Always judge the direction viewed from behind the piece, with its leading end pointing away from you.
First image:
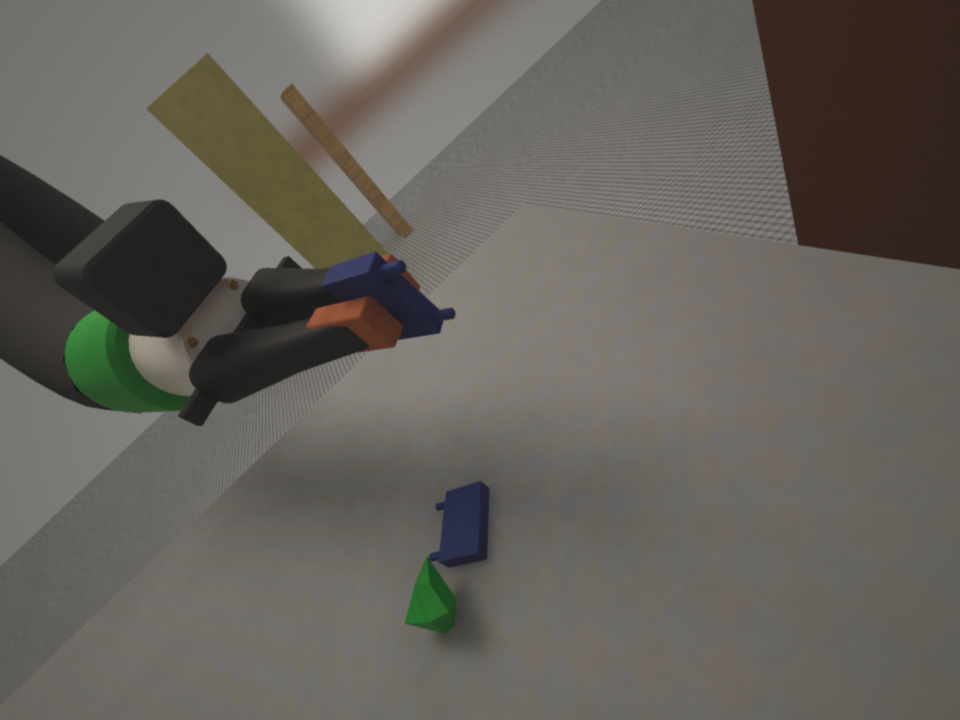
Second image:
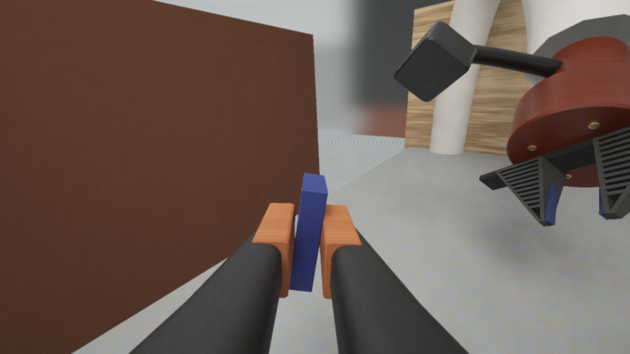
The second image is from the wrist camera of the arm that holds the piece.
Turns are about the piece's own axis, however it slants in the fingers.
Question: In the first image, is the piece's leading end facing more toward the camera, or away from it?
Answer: toward

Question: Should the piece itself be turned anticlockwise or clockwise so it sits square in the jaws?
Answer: anticlockwise
